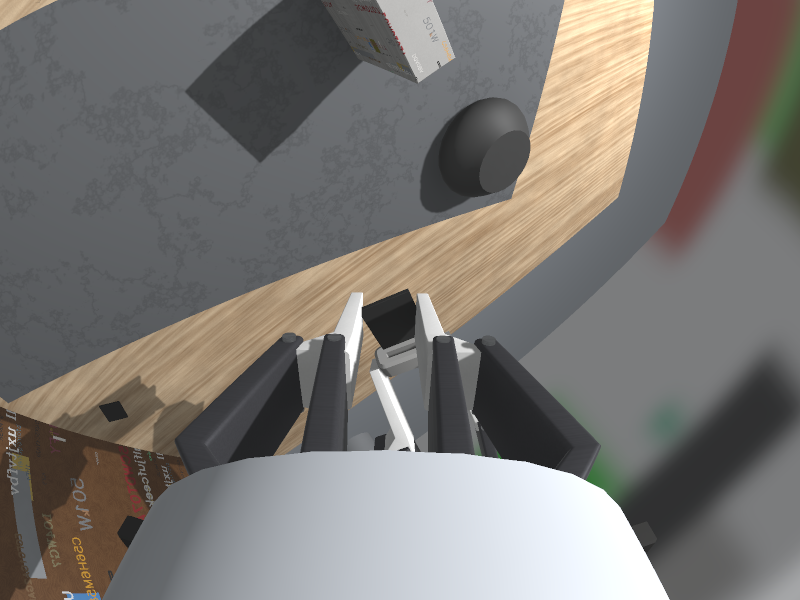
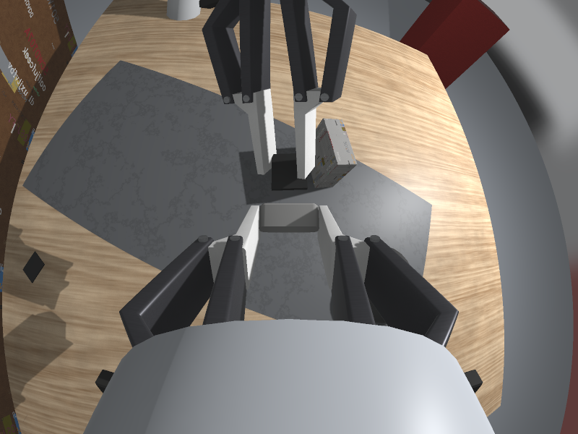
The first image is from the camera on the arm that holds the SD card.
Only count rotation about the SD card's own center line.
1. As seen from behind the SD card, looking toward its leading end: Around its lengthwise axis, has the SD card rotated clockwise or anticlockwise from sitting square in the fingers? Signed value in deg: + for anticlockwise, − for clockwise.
13
